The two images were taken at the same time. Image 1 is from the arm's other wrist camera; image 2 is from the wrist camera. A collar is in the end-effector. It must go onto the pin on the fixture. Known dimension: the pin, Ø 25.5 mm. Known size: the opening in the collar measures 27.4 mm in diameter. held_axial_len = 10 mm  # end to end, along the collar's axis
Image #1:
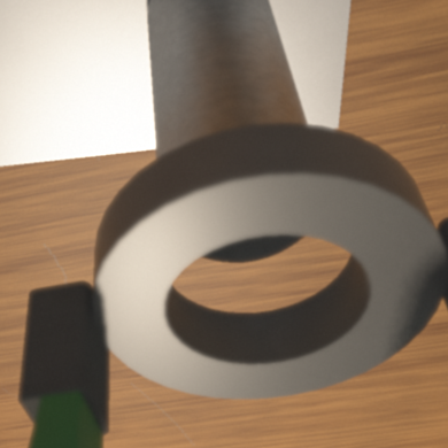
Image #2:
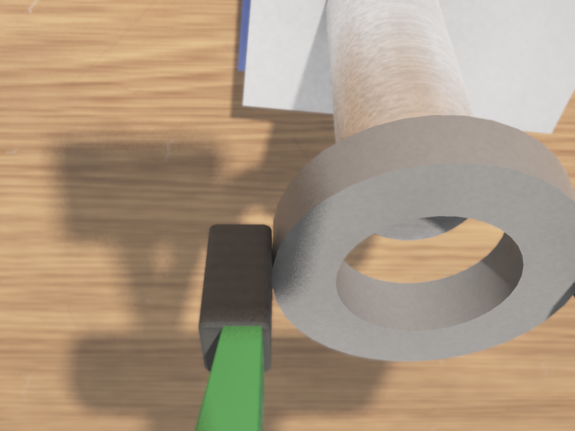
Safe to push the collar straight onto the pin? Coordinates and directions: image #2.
Yes. It's lined up and straight, so push it straight on.
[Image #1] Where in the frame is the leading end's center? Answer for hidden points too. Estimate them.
[256, 253]
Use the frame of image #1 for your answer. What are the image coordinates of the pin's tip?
[244, 215]
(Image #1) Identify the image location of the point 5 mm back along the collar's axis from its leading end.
[260, 279]
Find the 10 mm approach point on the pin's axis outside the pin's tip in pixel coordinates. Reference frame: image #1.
[253, 264]
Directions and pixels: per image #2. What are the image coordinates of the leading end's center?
[418, 230]
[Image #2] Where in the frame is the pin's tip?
[416, 198]
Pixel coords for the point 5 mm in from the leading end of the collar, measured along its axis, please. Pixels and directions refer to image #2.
[423, 254]
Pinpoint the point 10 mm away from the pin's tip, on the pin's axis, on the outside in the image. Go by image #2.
[424, 243]
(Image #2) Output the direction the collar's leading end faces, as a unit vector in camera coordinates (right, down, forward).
[0.00, -0.73, 0.69]
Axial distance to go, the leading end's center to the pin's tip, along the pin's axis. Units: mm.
8 mm
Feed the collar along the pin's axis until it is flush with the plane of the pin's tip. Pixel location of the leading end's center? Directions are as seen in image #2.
[412, 196]
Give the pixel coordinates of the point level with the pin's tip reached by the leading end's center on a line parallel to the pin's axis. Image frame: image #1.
[249, 216]
